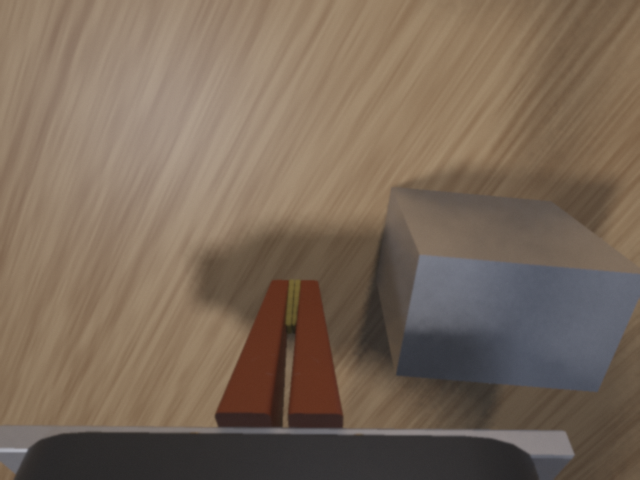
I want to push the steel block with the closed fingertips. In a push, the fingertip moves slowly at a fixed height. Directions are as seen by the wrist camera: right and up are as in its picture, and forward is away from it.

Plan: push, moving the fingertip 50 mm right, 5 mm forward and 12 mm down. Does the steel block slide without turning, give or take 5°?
No.

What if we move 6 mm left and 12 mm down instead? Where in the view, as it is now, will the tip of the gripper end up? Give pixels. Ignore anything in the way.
(275, 319)

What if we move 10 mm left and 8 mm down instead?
(265, 309)
